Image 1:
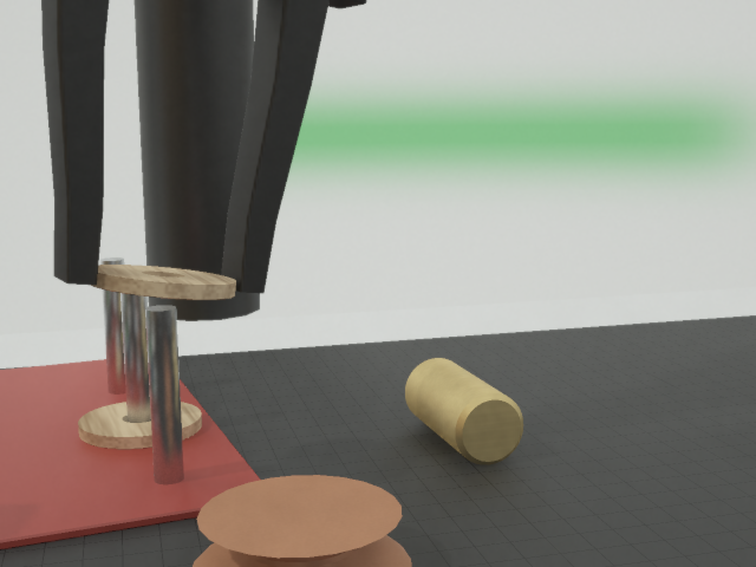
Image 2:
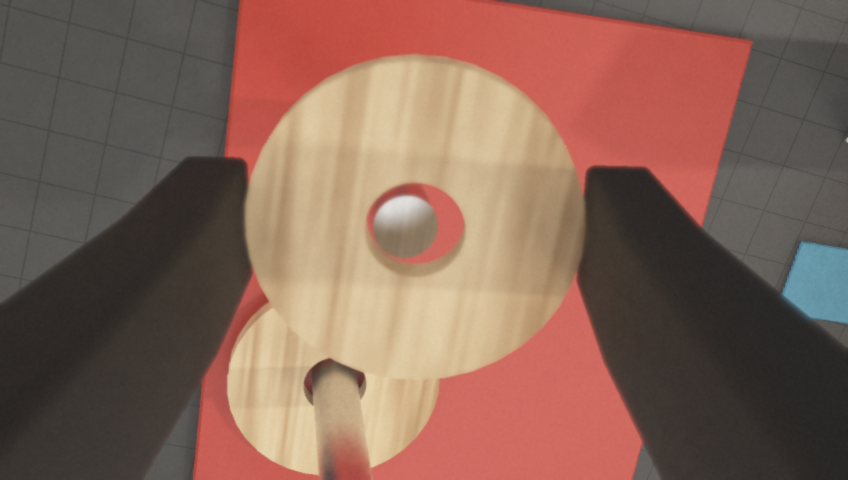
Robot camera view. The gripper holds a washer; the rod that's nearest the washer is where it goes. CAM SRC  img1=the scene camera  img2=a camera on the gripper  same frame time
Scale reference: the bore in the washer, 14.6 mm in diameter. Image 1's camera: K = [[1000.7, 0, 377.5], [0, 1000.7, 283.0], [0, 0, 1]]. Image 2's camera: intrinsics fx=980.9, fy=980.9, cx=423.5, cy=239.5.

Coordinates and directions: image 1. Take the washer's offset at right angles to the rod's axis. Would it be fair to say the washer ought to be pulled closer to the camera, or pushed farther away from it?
pushed
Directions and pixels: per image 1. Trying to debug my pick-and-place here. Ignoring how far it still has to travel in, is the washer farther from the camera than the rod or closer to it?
Closer
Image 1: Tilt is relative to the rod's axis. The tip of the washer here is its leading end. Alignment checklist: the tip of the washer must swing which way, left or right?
right
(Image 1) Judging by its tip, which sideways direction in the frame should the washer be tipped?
Right
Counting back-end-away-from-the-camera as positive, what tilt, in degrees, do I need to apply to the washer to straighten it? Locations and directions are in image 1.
-3.3 degrees
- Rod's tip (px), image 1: (160, 308)
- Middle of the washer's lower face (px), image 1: (162, 288)
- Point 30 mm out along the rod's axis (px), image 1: (156, 221)
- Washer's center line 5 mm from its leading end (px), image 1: (163, 274)
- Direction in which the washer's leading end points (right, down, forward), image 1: [-0.11, 0.99, 0.09]
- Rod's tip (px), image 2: (405, 227)
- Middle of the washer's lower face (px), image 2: (415, 218)
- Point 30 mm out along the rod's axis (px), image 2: (434, 308)
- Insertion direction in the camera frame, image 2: [-0.14, -0.36, 0.92]
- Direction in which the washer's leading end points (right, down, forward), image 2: [0.01, -0.37, 0.93]
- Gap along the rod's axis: 7.4 mm
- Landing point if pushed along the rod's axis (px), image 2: (409, 202)
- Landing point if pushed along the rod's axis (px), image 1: (163, 310)
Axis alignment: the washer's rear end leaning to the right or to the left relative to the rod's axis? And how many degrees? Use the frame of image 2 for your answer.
Left, 8.3°
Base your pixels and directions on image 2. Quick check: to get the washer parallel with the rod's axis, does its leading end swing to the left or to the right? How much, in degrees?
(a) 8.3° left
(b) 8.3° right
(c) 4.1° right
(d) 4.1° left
a
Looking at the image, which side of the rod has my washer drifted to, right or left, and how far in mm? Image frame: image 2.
Right, 1.9 mm
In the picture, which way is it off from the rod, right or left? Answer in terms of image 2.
right
